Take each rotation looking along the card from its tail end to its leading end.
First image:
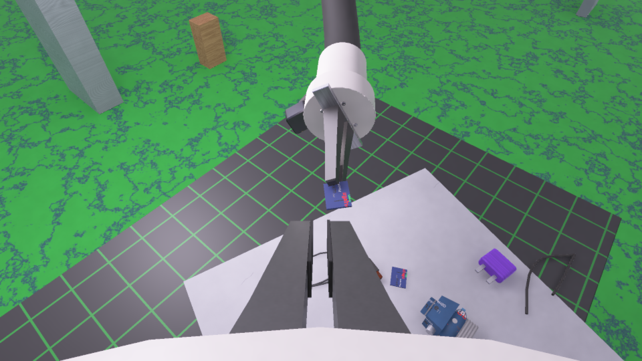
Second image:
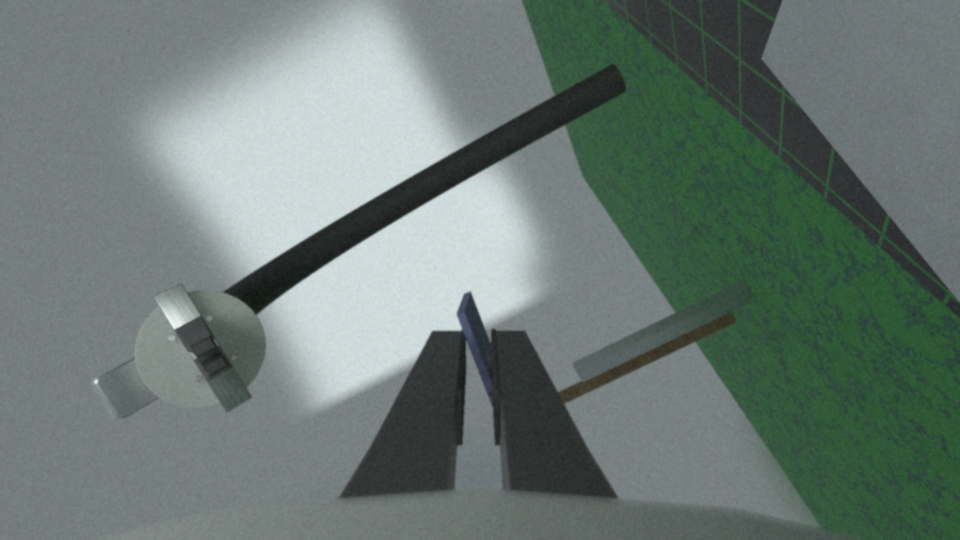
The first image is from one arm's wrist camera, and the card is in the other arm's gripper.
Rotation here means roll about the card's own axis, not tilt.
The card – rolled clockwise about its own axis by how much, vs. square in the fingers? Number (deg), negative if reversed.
-21

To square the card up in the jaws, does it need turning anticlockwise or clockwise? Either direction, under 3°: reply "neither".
Clockwise
